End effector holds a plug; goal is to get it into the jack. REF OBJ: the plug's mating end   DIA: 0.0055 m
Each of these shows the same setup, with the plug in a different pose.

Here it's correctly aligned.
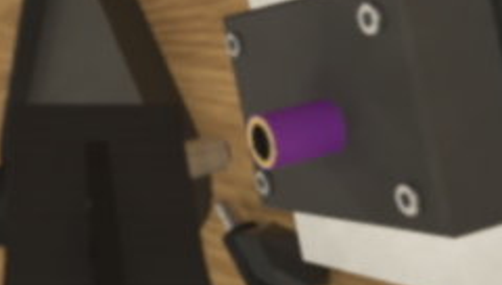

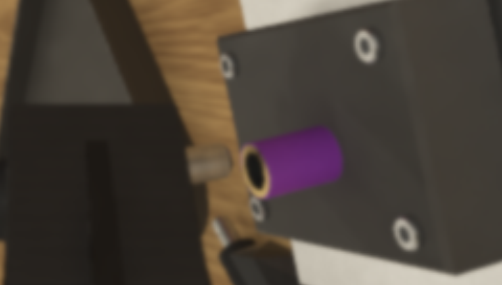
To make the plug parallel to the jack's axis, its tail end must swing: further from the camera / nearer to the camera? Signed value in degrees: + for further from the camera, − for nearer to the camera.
-3

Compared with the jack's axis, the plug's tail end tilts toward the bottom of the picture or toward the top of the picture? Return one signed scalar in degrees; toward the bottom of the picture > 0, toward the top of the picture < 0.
-4

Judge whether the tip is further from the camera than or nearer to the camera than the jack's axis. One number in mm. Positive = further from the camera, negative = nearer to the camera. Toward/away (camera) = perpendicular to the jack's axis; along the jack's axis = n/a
+2

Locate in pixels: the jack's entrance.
(255, 171)

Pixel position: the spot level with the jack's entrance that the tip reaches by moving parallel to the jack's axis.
(243, 155)

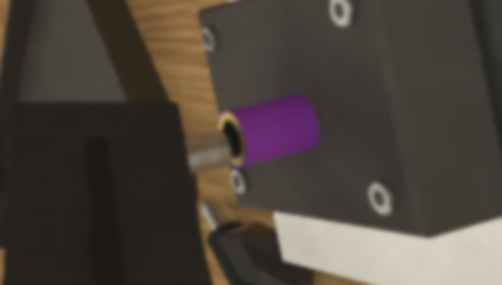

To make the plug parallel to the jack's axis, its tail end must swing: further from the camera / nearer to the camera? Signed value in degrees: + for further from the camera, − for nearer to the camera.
-7

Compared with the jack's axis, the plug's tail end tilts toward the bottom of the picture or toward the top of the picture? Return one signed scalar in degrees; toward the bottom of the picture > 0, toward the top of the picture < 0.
+1

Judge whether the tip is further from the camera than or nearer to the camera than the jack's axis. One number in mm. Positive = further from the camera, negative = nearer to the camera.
+1

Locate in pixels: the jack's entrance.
(232, 138)

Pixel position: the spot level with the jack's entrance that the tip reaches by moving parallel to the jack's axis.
(230, 144)

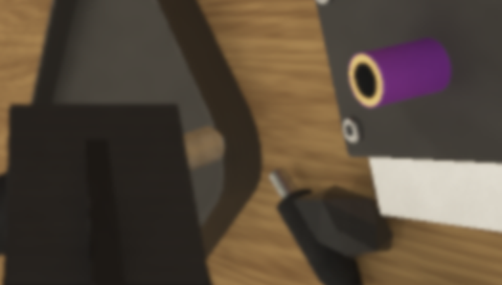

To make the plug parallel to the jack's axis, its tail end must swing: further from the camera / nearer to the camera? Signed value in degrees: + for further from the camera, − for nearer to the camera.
+8

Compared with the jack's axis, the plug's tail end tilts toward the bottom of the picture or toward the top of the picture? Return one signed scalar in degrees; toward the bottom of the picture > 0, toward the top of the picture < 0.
+5

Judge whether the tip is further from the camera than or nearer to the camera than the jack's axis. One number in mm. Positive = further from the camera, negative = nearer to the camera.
+8

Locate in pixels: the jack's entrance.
(365, 80)

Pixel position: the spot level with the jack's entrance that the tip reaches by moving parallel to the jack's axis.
(344, 110)

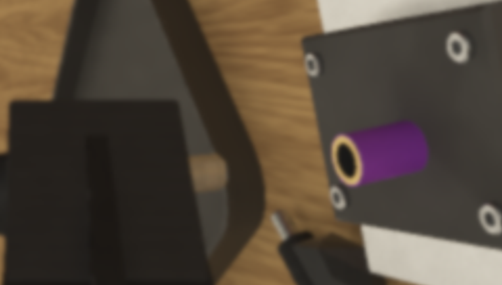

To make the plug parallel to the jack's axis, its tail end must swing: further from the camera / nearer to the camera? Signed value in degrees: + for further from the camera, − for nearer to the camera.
+7

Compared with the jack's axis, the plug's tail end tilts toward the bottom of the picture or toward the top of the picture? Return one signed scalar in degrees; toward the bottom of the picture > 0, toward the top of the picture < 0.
-6

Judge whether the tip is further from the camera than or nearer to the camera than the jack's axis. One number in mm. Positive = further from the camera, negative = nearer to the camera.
-3

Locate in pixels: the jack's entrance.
(346, 160)

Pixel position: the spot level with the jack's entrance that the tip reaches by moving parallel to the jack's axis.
(351, 141)

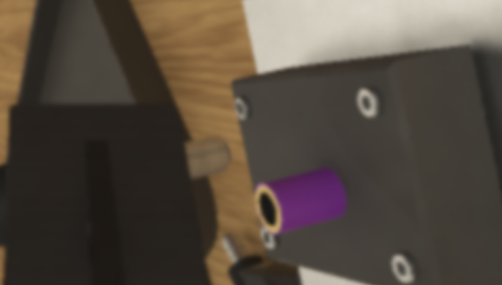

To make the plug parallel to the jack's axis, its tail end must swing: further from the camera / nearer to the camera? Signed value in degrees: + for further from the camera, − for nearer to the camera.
0

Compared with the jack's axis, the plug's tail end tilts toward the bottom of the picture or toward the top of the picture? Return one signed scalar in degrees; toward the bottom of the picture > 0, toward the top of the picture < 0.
0

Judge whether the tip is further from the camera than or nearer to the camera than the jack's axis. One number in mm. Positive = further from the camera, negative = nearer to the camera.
-13

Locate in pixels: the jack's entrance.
(268, 209)

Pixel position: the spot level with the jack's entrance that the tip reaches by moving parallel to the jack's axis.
(286, 136)

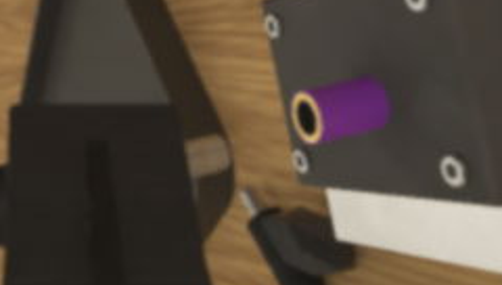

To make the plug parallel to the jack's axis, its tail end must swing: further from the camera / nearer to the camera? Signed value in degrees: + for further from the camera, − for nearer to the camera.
0

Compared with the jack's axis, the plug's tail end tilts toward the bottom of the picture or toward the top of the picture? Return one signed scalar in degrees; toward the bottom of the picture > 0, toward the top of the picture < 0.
0

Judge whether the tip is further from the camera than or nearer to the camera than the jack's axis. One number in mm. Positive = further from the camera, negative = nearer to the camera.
-2

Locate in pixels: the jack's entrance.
(306, 117)

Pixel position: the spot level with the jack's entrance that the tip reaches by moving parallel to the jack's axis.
(315, 128)

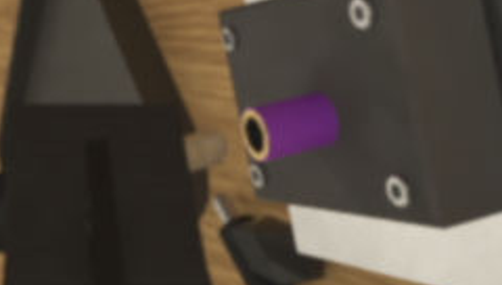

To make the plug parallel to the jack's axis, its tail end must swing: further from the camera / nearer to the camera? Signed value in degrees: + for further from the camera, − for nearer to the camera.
+5

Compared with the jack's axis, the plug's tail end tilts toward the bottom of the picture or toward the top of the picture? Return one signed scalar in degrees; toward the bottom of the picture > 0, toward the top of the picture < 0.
+4

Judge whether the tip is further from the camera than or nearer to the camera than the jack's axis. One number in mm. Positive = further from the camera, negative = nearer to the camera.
0

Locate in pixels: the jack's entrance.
(254, 134)

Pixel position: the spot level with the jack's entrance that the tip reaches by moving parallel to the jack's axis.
(255, 135)
